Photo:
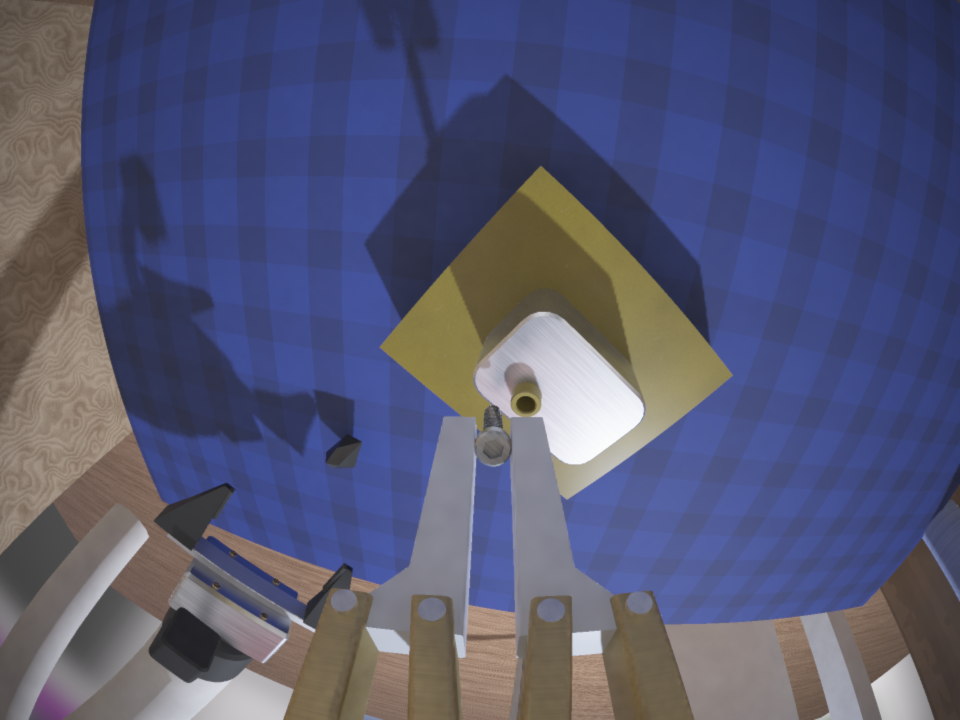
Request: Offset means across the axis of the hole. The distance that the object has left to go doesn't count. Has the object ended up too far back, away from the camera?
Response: Yes

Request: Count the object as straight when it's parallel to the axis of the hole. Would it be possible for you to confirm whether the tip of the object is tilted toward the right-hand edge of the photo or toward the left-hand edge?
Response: It is tilted toward the left-hand edge.

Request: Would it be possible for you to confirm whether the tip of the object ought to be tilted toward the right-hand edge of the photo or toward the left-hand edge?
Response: It ought to be tilted toward the right-hand edge.

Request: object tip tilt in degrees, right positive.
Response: -4

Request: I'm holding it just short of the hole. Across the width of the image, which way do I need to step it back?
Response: To the right.

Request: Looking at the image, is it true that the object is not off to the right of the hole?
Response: Yes

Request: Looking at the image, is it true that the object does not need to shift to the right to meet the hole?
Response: No

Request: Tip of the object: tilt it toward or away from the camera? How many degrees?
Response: Toward, 22°

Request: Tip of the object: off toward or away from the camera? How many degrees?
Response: Away, 22°

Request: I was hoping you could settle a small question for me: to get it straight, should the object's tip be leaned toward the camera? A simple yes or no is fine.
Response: Yes
